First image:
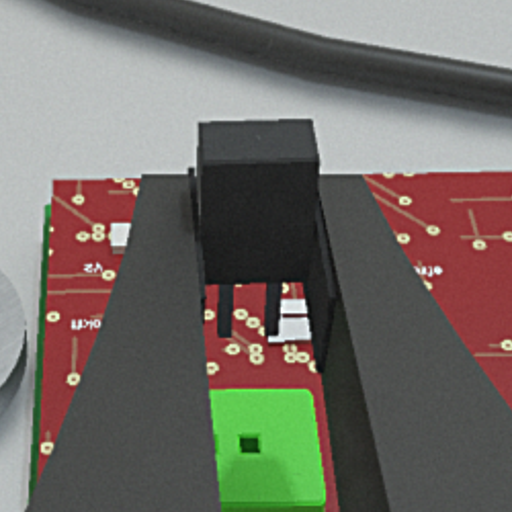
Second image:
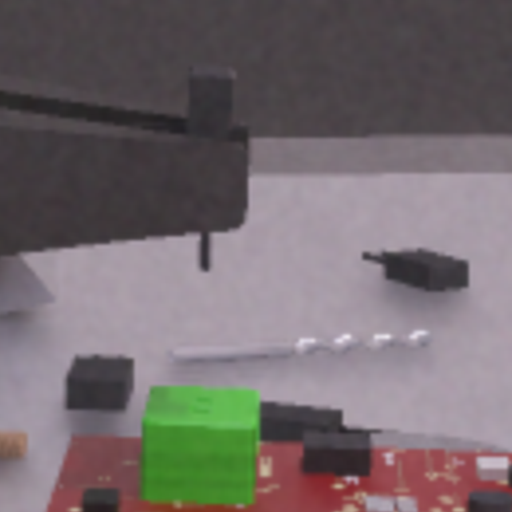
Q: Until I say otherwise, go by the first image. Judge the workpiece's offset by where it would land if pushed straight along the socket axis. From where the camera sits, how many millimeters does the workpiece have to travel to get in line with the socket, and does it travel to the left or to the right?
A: 2 mm, to the left
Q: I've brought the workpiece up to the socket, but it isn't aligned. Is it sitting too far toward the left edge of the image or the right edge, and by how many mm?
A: The right edge, 2 mm
